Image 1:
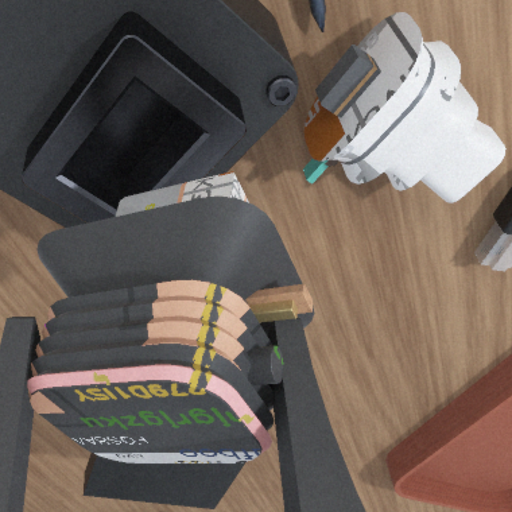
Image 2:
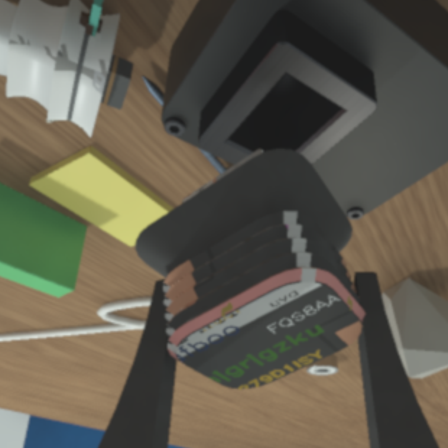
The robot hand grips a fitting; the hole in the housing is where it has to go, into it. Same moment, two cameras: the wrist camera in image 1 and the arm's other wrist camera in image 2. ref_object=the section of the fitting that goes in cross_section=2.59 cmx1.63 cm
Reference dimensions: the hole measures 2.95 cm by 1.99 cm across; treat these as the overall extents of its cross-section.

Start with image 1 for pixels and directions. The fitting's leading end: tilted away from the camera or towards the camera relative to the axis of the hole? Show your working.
If it were straight, the fitting would be seen about 36° from end-on
It's seen about 48° from end-on
Its back end leans 48 - 36 = 12° away from the camera, so its leading end points towards the camera
Final answer: Towards

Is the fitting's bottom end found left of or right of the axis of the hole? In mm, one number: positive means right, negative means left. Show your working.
Leading end at [192, 210], hole at [130, 156]
Gap along the axis ≈ 22.4 mm
Pushed straight in, it lands at [186, 153]
Its miss has a component of 55.3 px right
Scale that way ≈ 4.27 px/mm
Offset = 55.3 / 4.27 = 13.0 mm
Final answer: 13.0

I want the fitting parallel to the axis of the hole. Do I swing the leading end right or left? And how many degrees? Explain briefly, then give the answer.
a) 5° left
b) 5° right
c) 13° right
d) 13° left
Leading end at [192, 210]
50 mm back along its center line: [145, 426]
If it were straight, that would be at [212, 399]
The difference has a component of 67.5 px left
At about 6.05 px/mm, that's 67.5 / 6.05 = 11.2 mm
Its back end leans asin(11.2 / 50) = 13° that way, so its leading end points right
Final answer: d

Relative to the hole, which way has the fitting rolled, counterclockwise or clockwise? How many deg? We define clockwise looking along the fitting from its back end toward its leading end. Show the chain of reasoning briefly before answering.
Across its leading end, its midline runs from [142, 221] to [247, 199]
Matched to the hole, that would run from [156, 235] to [232, 182]
So it's rolled about 25° clockwise
Final answer: Clockwise, 25°

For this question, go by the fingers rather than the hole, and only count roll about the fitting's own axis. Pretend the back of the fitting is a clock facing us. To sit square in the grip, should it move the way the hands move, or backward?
It should move the way the hands move, 28°.

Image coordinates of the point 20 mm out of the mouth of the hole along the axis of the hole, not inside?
[130, 207]

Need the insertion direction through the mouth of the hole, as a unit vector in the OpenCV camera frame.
[-0.02, -0.75, 0.67]

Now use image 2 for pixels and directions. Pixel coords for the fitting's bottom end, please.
[236, 191]

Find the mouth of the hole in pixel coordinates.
[283, 127]

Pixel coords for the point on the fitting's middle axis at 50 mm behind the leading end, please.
[271, 341]

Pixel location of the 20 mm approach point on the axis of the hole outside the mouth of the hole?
[283, 182]

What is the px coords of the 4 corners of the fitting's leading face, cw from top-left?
[184, 197], [259, 149], [287, 186], [217, 229]

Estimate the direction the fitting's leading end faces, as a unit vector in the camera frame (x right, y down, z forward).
[-0.19, -0.78, 0.59]

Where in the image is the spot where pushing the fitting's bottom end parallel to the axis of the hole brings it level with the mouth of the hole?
[239, 130]

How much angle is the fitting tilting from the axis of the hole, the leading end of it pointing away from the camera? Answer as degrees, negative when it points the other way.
13

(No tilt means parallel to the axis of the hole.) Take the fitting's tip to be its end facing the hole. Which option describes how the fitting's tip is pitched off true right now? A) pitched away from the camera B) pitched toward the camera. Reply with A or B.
A
